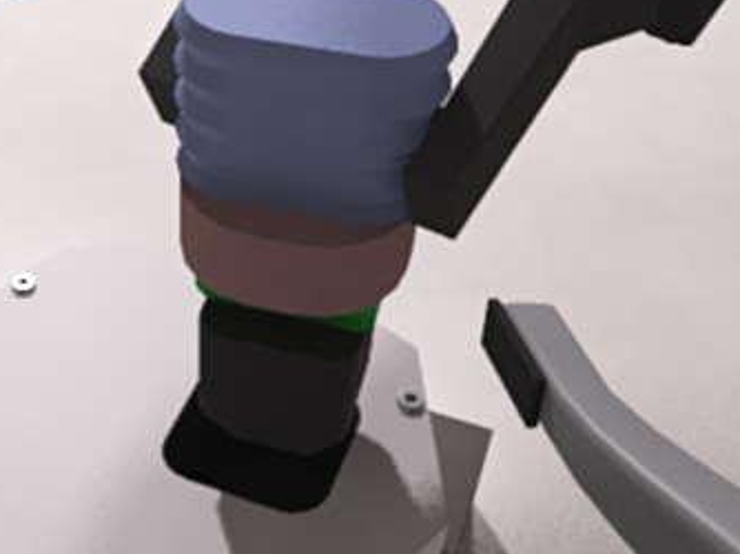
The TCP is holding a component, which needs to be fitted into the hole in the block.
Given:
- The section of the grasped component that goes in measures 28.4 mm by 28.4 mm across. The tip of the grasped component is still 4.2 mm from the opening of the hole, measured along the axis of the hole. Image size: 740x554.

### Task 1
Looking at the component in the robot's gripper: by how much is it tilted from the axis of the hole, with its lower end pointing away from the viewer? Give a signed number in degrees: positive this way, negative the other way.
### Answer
+0.3
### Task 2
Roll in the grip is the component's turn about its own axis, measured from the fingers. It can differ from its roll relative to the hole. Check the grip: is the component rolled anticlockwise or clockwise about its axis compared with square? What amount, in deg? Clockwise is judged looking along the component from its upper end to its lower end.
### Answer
anticlockwise, 17.0 degrees
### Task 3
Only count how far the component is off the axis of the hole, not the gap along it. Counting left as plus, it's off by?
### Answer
-3.6 mm
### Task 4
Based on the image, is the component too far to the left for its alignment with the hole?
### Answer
No
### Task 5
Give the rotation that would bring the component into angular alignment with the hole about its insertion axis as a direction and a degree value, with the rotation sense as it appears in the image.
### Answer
clockwise 5.1 deg
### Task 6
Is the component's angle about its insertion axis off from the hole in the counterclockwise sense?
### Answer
Yes.
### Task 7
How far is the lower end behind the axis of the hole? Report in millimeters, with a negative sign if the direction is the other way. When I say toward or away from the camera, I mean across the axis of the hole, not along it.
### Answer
+2.0
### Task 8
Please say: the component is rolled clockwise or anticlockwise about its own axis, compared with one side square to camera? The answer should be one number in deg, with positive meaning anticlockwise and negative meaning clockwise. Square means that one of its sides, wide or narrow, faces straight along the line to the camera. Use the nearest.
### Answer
-11.3
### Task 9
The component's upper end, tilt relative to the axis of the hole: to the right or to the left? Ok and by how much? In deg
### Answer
left, 0.2 degrees
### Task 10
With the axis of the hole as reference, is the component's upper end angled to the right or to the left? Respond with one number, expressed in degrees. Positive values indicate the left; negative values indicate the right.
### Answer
+0.2
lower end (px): (282, 411)
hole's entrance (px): (262, 431)
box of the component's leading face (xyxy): [223, 367, 339, 458]
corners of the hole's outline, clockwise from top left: (217, 353), (365, 399), (314, 519), (154, 465)
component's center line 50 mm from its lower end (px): (298, 214)
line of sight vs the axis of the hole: 40.2 degrees
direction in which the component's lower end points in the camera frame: [0.03, 0.70, 0.71]
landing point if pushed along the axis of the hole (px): (281, 425)
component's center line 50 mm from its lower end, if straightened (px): (299, 213)
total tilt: 0.4 degrees
